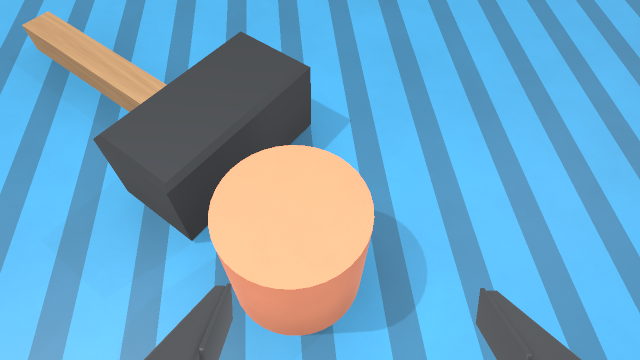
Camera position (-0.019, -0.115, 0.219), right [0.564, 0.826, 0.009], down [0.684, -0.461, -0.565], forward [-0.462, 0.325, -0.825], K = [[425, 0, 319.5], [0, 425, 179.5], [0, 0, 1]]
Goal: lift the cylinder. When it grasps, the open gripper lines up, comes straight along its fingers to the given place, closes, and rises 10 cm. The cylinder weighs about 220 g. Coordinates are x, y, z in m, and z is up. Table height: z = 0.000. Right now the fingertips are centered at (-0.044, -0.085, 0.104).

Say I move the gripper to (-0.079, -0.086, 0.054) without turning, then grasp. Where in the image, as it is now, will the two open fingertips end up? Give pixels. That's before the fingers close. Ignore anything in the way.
(209, 273) and (373, 276)

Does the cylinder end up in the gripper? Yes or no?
No

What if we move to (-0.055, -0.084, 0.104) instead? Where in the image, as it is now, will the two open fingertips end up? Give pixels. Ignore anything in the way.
(216, 268) and (450, 272)

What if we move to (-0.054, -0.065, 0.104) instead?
(277, 236) and (501, 240)

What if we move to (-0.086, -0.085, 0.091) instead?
(182, 215) and (376, 218)

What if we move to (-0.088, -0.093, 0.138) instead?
(99, 131) and (367, 136)
